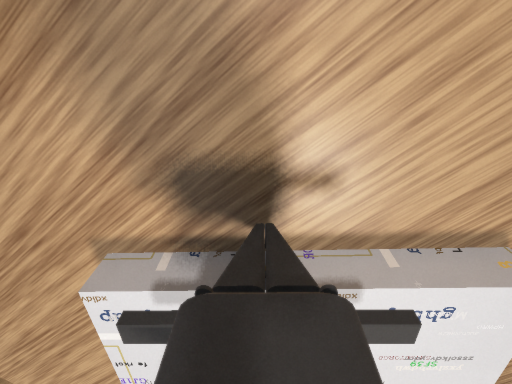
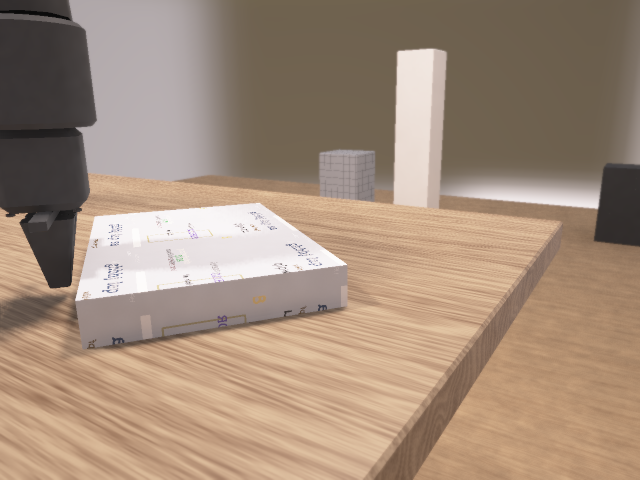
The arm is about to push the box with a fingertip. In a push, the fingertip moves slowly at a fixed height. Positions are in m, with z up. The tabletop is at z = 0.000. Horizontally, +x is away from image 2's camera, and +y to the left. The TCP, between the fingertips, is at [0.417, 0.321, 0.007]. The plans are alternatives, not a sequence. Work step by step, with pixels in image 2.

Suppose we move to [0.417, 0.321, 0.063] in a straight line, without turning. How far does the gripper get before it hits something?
Path of the gripper's tip: [61, 286] to [47, 199]
Height above the table: 0.007 m to 0.063 m
Nothing is in the way.
Answer: All the way

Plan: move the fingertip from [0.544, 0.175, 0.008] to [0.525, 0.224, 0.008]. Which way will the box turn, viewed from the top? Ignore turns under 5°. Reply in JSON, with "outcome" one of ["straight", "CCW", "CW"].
Center of mass: [198, 253]
Path: [298, 232] to [239, 238]
Looking along the push, its line passes 0.046 m right of the center of mass.
Pushing on the right turns it counterclockwise.
Answer: {"outcome": "CCW"}
